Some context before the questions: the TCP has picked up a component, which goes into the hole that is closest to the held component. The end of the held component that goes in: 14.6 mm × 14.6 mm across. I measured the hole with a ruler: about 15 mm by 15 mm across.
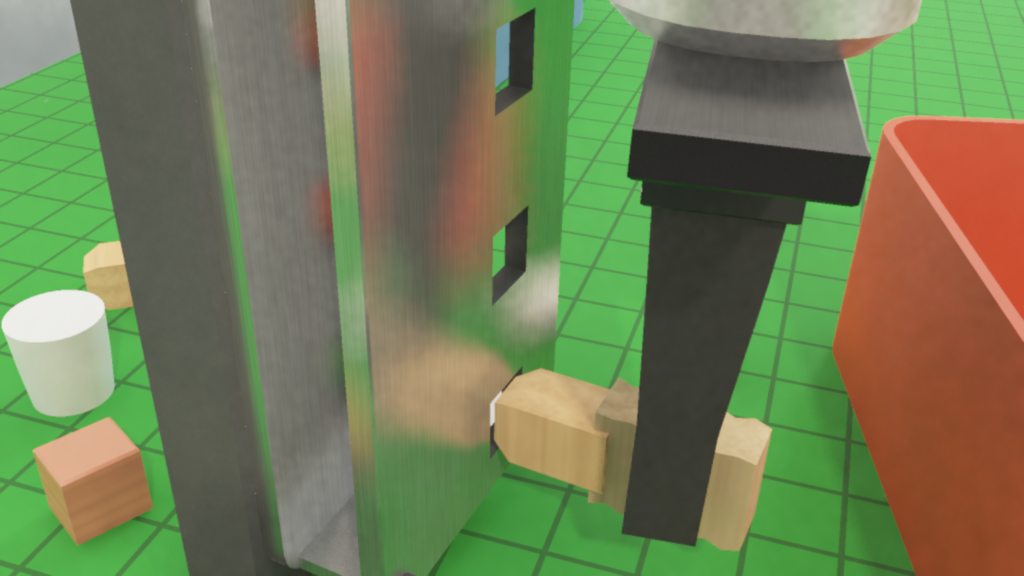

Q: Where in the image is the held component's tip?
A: (505, 408)
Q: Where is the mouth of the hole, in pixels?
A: (506, 412)
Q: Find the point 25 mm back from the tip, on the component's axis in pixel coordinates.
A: (615, 444)
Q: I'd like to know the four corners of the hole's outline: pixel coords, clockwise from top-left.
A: (522, 365), (520, 420), (489, 460), (490, 403)
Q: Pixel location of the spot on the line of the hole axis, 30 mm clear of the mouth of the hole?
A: (639, 456)
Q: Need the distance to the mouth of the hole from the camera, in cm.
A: 21.4 cm
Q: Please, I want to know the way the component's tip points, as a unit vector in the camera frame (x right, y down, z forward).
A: [-0.90, -0.25, 0.37]
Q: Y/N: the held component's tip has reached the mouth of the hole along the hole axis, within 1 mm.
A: yes
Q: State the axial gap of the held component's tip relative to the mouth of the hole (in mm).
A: 0.2 mm
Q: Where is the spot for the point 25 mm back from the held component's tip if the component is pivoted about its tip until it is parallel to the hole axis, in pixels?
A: (615, 444)
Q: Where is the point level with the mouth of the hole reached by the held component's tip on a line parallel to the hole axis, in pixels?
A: (504, 407)
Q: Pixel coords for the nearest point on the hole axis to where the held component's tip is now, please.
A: (507, 412)
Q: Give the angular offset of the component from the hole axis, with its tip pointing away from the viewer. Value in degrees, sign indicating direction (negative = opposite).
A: 0.0
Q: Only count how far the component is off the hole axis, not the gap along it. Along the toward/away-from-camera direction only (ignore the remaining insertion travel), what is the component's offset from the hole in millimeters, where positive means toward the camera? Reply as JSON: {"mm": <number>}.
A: {"mm": 2.0}
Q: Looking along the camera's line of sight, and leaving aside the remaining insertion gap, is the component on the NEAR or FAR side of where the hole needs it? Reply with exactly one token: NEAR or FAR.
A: NEAR
